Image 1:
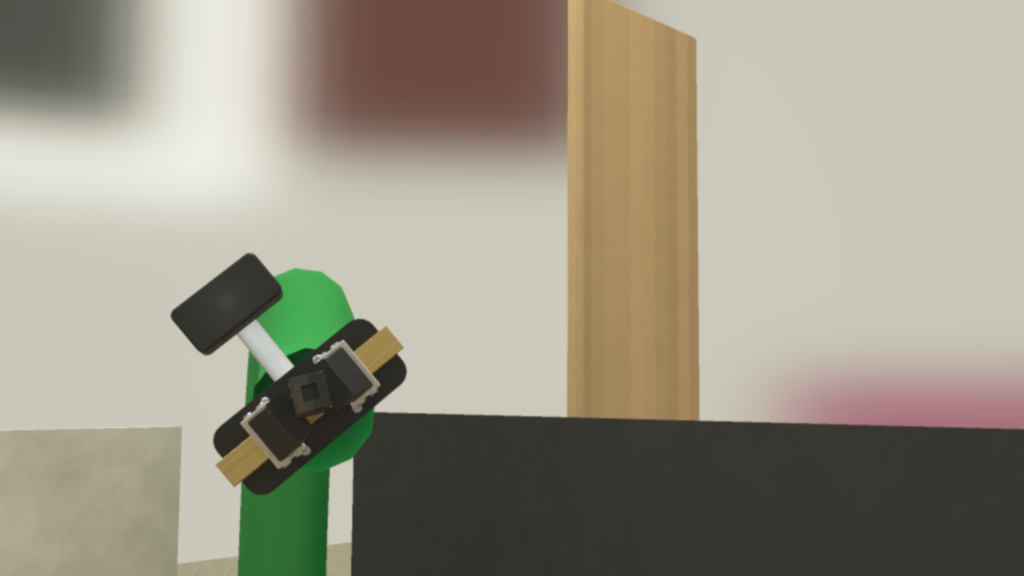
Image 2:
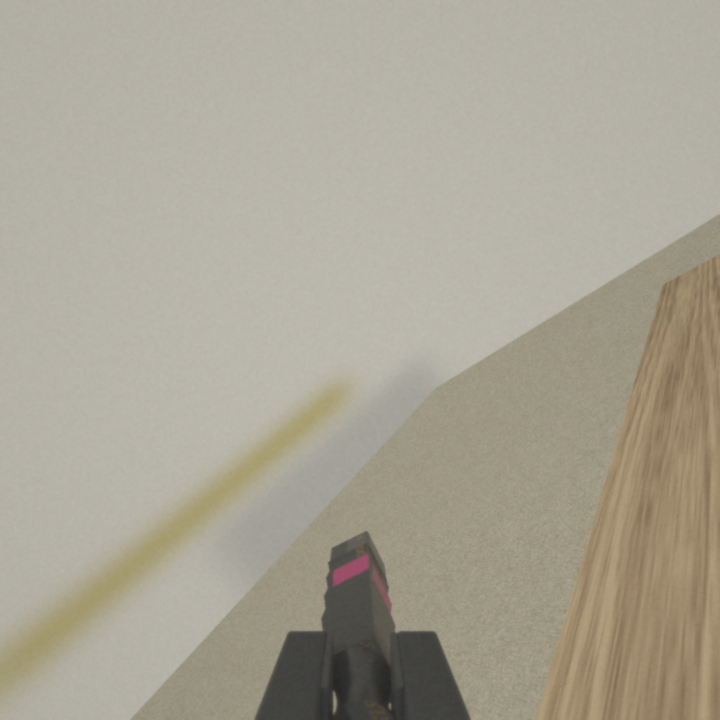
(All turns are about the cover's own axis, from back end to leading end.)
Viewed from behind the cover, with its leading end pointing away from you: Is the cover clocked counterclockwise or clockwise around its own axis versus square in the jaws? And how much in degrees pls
Counterclockwise, 26°
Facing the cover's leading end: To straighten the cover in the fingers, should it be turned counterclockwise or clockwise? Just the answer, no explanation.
Counterclockwise
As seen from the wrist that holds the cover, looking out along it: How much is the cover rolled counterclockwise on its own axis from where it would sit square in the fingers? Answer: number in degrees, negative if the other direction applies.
26
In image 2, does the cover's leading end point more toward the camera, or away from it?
Away
